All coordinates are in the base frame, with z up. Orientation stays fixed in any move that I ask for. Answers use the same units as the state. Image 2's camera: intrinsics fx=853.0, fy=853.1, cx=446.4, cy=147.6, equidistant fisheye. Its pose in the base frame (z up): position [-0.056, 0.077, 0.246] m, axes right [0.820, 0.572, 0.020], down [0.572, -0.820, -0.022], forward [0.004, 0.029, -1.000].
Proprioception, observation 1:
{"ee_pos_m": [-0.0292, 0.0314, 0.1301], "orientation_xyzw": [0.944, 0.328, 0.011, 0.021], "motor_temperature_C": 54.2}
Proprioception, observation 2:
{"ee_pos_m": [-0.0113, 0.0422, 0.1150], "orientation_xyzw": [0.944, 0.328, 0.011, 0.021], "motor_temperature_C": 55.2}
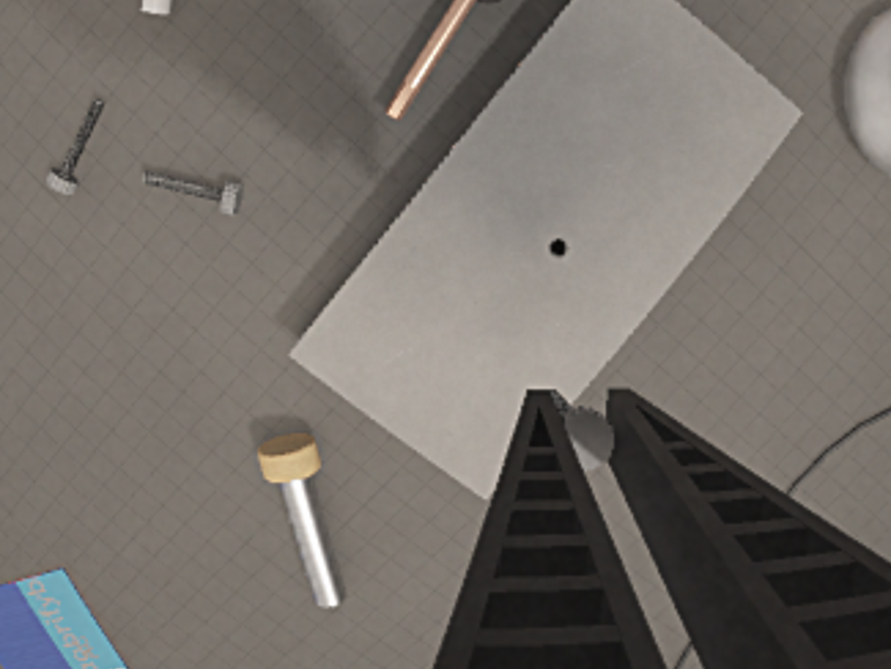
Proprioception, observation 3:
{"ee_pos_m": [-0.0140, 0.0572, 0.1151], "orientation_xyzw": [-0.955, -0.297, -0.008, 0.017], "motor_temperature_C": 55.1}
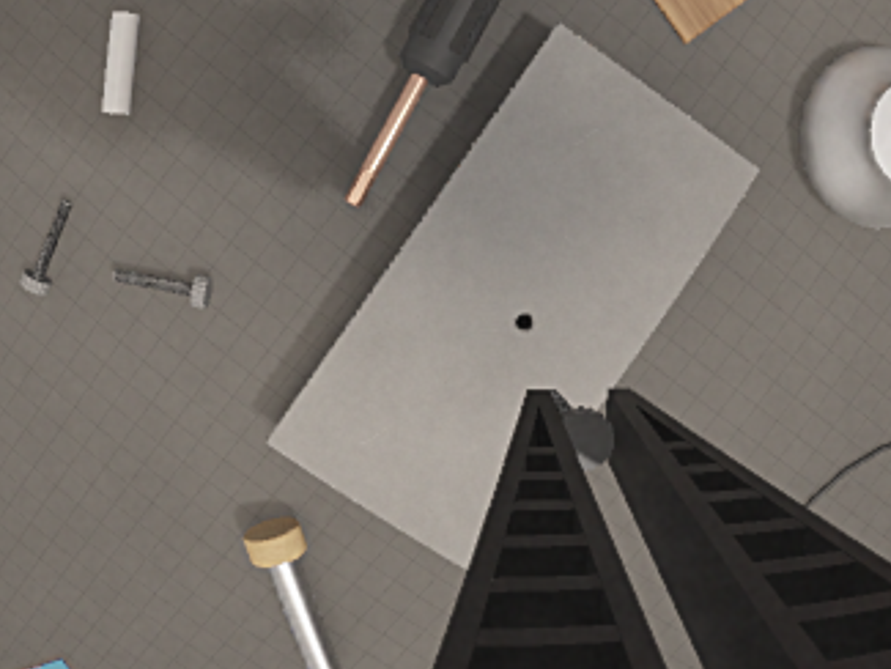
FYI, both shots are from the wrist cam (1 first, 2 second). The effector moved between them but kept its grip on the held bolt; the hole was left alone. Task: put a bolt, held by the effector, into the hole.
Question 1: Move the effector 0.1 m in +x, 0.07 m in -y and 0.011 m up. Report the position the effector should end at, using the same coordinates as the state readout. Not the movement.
[0.0860, -0.0128, 0.1261]
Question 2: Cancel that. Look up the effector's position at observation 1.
[-0.0292, 0.0314, 0.1301]
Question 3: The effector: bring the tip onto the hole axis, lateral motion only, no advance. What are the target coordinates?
[-0.0114, 0.0595, 0.1151]
